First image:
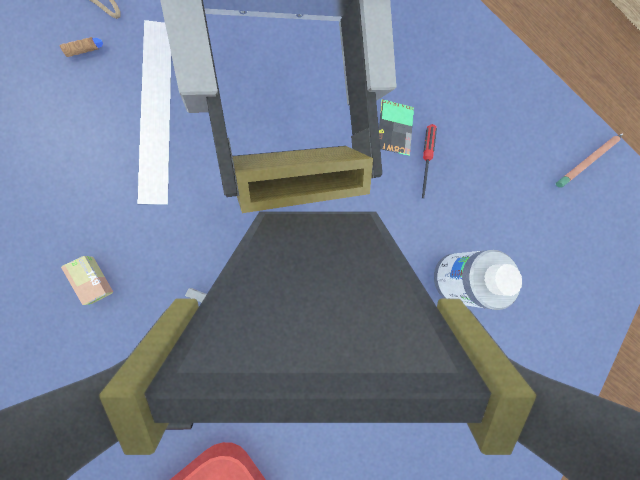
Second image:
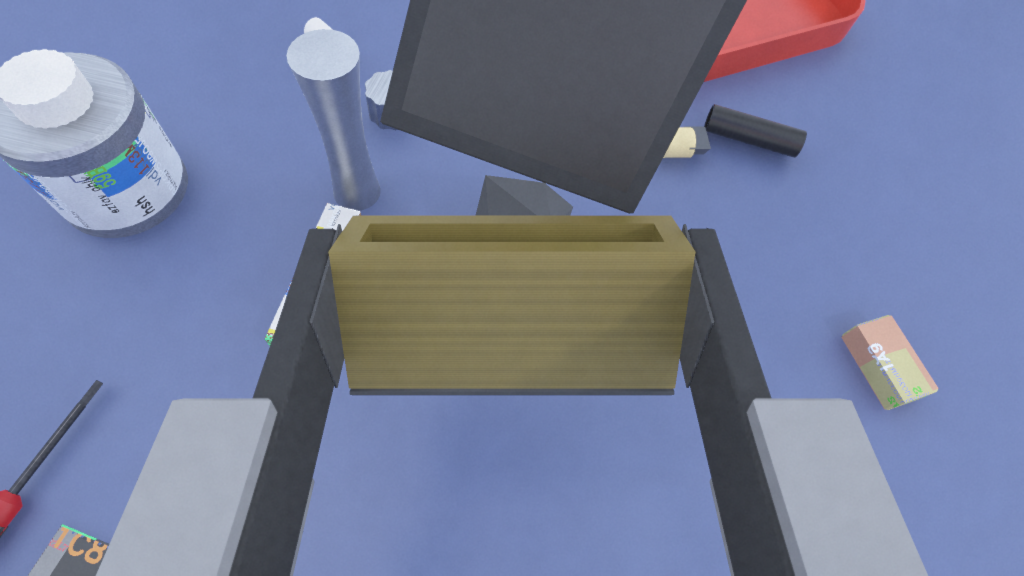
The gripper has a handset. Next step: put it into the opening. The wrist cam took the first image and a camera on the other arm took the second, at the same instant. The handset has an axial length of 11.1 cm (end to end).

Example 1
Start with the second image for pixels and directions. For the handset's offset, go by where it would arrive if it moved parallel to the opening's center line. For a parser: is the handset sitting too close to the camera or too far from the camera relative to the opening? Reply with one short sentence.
It is too far from the camera.

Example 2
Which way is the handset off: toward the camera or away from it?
Away from the camera, 15.4 mm.

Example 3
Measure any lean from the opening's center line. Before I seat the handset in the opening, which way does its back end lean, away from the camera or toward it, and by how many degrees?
Toward the camera, by 8 degrees.

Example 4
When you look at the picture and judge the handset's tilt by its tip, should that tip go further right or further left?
The tip should go further right.

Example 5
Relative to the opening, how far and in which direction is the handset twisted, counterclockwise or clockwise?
It's twisted 2° clockwise.

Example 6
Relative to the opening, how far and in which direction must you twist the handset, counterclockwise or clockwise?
Twist it 2° counterclockwise.

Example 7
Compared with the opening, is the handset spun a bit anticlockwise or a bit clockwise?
clockwise
